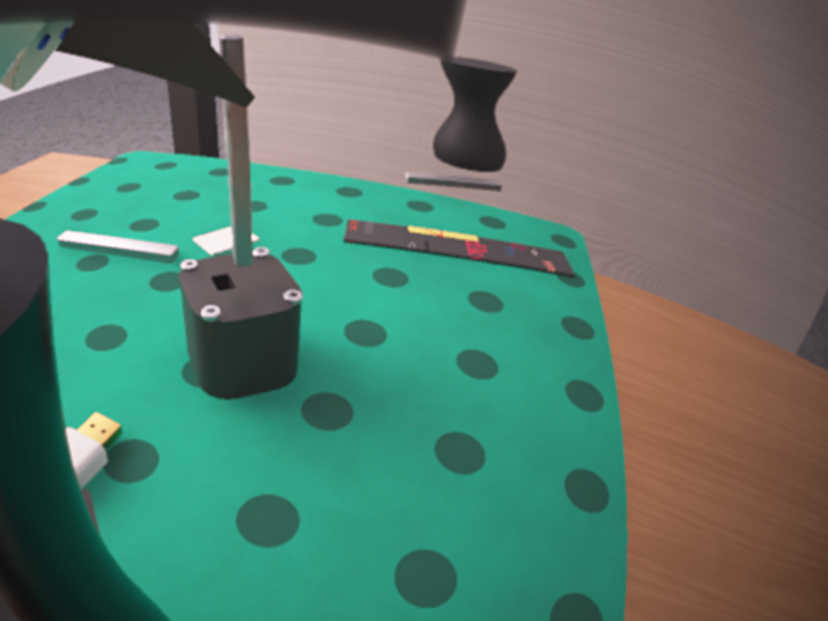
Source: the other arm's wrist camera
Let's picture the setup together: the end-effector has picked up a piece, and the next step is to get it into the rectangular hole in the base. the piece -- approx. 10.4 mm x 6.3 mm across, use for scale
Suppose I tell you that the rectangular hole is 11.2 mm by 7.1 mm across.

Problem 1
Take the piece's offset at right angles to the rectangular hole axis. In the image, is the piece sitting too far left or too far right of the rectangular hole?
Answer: Right
